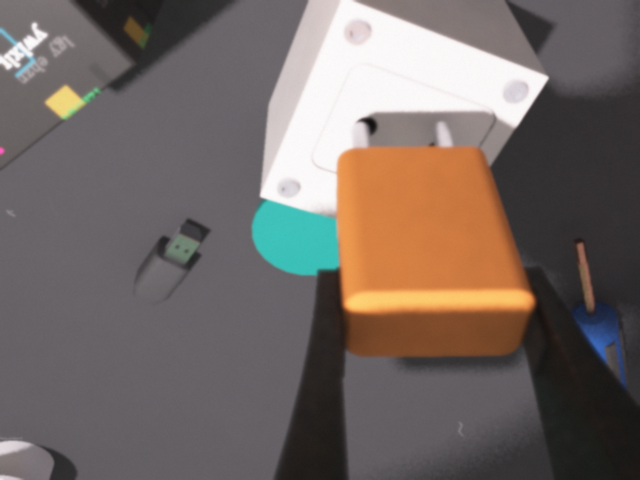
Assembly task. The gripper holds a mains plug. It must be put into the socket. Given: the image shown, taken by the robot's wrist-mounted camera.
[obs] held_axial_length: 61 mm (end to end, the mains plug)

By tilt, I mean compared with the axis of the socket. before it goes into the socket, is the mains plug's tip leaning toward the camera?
yes

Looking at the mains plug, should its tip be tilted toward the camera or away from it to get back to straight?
away

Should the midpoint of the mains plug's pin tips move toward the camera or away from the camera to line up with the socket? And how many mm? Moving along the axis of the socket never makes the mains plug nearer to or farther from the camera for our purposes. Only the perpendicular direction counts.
4 mm away

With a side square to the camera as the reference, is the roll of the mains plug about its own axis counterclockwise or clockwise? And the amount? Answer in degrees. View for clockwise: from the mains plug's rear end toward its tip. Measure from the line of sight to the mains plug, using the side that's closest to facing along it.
13° clockwise

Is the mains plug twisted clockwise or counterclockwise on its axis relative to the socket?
Counterclockwise

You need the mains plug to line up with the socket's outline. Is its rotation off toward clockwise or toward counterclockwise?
It's off toward counterclockwise.

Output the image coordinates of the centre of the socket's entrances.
(402, 139)

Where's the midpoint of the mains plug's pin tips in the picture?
(400, 128)

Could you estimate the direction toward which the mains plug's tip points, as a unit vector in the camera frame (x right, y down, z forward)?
[-0.02, -0.67, 0.74]

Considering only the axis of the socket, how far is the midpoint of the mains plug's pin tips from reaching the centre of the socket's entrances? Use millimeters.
2 mm

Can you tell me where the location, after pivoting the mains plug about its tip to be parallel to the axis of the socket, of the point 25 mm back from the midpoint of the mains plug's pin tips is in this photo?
(412, 191)

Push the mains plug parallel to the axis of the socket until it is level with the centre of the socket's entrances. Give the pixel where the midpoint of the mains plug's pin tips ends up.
(399, 125)

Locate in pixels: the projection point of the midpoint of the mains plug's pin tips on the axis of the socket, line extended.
(402, 142)

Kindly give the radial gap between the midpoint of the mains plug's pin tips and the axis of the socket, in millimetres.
4
